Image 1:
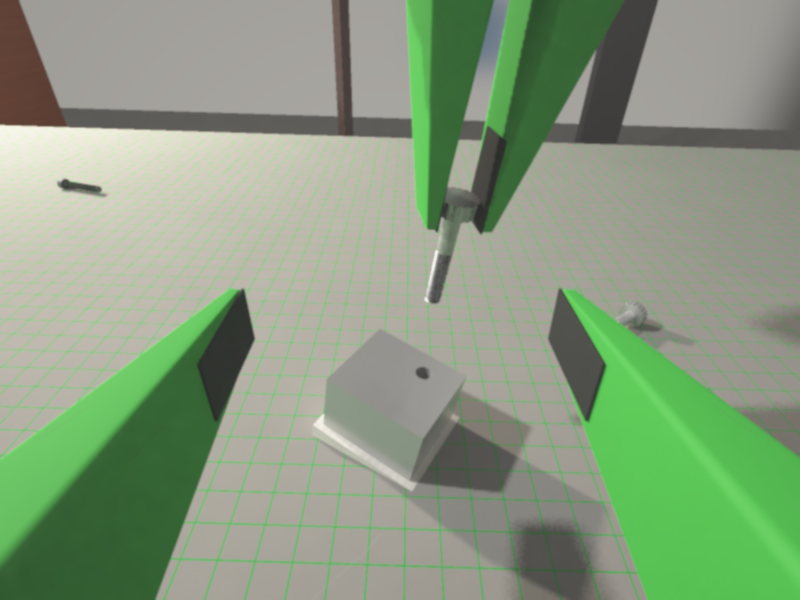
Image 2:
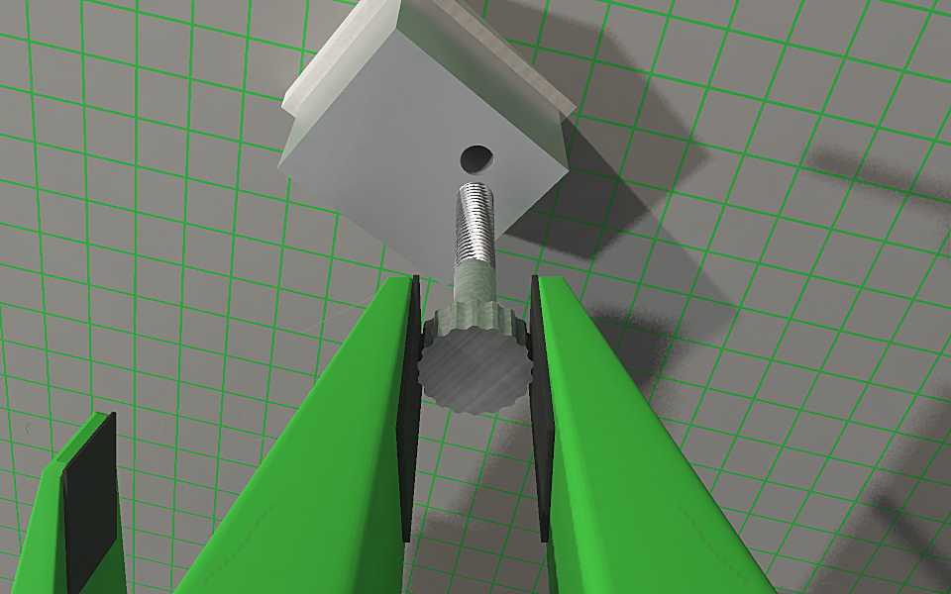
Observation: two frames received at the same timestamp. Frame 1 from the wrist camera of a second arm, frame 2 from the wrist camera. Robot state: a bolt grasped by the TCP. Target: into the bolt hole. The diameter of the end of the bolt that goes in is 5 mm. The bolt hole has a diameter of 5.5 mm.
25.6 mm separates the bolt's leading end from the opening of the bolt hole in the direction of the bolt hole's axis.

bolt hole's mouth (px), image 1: [423, 373]
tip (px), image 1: [432, 299]
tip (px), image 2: [475, 197]
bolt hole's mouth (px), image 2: [477, 160]
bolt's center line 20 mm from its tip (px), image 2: [475, 284]
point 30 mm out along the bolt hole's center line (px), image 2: [477, 265]
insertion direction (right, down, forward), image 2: [0.00, -0.59, 0.81]
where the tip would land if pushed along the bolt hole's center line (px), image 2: [475, 114]
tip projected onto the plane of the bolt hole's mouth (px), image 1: [417, 355]
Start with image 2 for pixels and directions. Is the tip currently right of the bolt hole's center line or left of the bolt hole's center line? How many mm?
0 mm
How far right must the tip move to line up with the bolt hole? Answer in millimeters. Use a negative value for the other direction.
0
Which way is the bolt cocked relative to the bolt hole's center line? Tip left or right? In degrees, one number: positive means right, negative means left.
0
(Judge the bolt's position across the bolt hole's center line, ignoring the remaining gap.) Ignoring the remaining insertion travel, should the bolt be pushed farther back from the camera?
Yes.
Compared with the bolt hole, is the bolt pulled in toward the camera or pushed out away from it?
Pulled in
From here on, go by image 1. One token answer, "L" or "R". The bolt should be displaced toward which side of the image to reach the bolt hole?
R
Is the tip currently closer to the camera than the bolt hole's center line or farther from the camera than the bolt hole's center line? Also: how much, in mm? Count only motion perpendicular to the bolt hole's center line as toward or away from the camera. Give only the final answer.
7 mm farther
